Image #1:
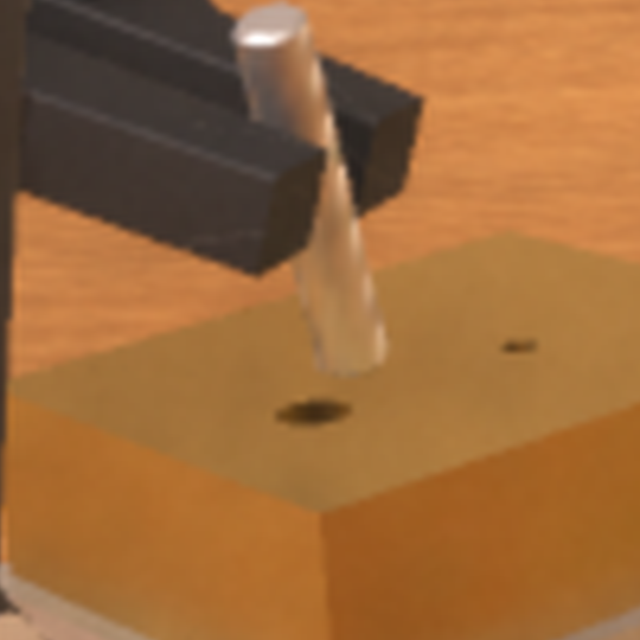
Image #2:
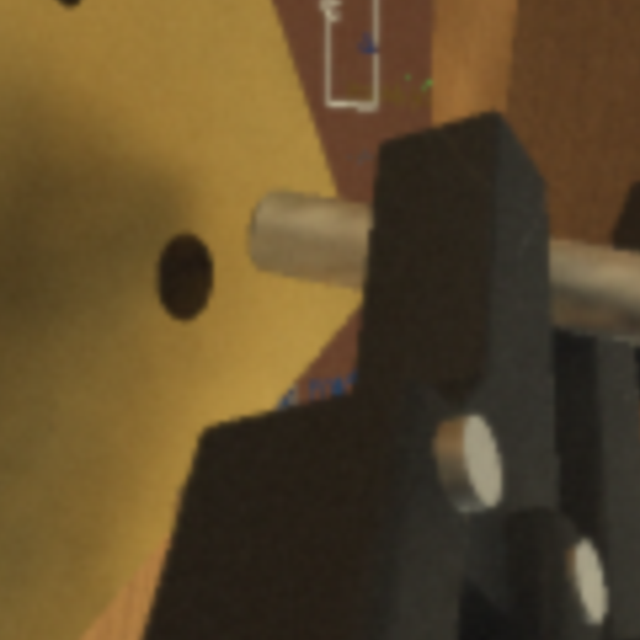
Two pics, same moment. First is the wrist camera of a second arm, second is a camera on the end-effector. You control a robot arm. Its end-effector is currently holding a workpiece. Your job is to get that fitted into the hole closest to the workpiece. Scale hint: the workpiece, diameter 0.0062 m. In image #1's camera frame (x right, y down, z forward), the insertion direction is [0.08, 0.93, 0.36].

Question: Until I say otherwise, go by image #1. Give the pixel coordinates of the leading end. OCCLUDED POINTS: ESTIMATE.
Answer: (353, 360)
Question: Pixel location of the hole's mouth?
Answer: (313, 412)
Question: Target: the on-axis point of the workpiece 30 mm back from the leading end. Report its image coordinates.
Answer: (276, 54)
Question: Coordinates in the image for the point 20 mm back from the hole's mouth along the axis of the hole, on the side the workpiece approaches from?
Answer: (294, 189)
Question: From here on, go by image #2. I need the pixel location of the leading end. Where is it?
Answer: (261, 228)
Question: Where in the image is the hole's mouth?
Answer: (185, 277)
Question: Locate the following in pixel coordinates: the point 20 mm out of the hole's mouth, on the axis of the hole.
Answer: (419, 285)
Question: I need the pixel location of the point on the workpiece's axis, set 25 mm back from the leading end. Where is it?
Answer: (592, 290)
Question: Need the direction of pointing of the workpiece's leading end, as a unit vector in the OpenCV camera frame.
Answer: [-0.96, -0.18, 0.21]
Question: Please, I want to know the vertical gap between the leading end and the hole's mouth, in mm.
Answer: 5.1 mm
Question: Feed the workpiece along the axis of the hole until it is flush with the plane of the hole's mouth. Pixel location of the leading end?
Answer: (206, 227)
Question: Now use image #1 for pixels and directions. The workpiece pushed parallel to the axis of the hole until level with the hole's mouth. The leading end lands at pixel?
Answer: (358, 416)
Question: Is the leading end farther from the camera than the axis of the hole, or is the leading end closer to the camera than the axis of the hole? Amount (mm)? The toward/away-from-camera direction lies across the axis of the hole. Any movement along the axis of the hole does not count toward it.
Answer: closer, 2.0 mm
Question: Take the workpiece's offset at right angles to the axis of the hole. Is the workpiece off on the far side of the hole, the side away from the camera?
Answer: No
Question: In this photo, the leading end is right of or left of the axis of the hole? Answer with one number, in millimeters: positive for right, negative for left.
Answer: 3.8
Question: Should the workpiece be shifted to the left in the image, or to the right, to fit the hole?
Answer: It should be shifted to the left.
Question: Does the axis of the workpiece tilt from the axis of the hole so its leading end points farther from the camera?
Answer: yes
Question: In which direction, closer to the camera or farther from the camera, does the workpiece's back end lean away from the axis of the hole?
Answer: closer
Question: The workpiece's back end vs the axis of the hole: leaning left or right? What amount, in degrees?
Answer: left, 8.1°
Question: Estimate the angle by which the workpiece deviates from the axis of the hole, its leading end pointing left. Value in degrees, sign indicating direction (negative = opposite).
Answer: -8.1
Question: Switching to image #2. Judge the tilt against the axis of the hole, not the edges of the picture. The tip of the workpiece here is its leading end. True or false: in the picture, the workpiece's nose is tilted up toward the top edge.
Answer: True
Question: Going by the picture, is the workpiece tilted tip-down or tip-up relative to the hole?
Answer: tip-up
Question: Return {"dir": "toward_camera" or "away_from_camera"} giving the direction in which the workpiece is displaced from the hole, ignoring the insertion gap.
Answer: {"dir": "away_from_camera"}
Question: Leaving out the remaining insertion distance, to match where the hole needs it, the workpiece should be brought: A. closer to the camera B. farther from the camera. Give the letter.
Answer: A
